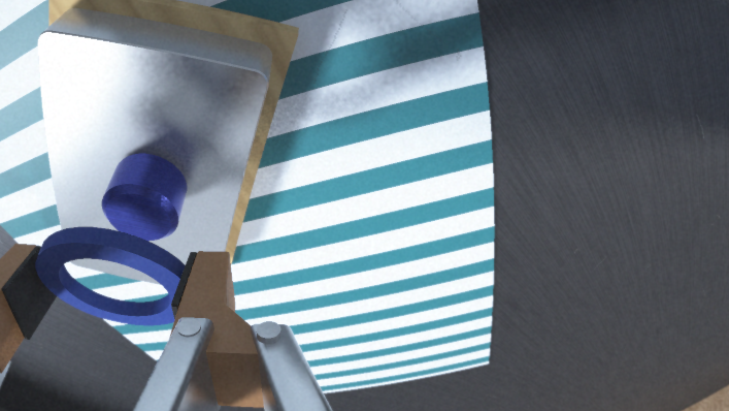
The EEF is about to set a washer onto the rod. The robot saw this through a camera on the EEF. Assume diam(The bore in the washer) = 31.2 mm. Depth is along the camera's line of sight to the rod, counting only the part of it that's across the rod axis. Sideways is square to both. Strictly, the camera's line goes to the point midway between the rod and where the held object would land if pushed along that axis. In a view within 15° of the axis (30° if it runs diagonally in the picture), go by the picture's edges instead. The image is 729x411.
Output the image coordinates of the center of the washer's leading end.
(117, 275)

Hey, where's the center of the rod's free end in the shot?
(137, 218)

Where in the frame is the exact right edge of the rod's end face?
(169, 230)

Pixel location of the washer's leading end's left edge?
(41, 250)

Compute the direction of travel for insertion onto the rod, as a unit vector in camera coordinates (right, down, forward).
[0.00, -0.70, 0.72]

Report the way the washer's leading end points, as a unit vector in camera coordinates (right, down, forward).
[-0.01, -0.75, 0.66]

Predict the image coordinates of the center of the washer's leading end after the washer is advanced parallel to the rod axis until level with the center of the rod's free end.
(136, 215)

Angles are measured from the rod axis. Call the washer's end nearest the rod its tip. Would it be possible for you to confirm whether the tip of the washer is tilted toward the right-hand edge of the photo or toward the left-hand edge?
It is tilted toward the left-hand edge.

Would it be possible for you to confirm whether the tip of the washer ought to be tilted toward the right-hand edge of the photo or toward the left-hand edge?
It ought to be tilted toward the right-hand edge.

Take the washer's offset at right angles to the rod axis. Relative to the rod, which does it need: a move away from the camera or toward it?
away

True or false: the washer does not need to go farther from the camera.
False

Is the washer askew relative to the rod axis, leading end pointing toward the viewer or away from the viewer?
Toward
